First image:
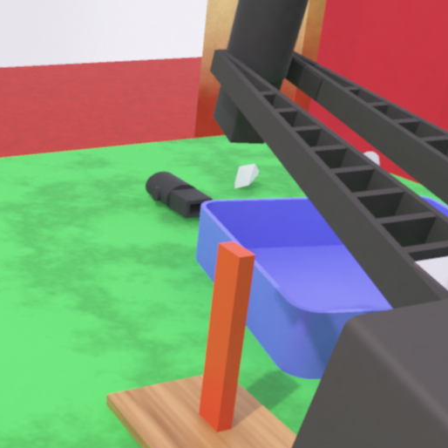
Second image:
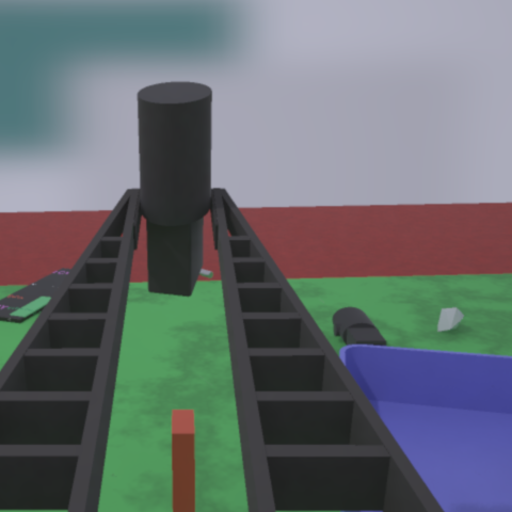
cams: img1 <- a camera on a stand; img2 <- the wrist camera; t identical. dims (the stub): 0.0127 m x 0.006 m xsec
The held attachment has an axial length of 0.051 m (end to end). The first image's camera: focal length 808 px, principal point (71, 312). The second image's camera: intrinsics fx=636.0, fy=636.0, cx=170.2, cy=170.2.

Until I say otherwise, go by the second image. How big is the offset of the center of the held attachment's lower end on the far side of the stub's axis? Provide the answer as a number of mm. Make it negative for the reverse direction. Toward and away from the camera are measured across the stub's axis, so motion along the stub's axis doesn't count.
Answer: 5.4
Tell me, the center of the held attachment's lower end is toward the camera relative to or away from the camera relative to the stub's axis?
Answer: Away
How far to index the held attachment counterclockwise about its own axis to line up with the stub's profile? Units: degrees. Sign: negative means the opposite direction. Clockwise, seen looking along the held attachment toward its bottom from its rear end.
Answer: 12
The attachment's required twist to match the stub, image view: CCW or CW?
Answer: CCW
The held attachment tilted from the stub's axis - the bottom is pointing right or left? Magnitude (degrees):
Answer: 0 degrees
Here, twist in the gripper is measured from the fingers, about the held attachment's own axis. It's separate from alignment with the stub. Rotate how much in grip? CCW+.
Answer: +12°
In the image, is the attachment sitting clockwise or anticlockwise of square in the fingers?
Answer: clockwise
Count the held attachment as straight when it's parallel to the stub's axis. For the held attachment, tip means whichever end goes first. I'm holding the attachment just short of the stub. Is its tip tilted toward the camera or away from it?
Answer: Away from the camera.
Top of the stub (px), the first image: (236, 249)
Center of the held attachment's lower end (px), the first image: (237, 130)
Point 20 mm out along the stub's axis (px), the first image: (244, 189)
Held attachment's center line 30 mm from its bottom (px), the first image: (263, 34)
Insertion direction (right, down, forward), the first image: [-0.03, 0.89, 0.45]
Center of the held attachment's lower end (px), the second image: (176, 277)
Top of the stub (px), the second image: (183, 421)
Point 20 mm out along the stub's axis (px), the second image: (182, 349)
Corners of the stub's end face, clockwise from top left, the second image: (172, 409), (193, 409), (194, 433), (171, 433)
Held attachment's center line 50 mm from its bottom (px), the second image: (174, 94)
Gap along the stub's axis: 37.7 mm
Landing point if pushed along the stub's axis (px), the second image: (178, 411)
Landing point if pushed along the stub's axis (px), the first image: (224, 243)
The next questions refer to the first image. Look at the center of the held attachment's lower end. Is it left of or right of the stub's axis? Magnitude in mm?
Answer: Left, 4.1 mm
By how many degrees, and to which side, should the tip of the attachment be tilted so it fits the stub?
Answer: 8° to the right
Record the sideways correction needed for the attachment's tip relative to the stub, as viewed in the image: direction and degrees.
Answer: Right, 8°
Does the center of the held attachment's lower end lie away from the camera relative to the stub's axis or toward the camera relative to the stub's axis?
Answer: Away
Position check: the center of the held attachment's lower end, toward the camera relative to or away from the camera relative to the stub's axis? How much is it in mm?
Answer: Away, 3.7 mm
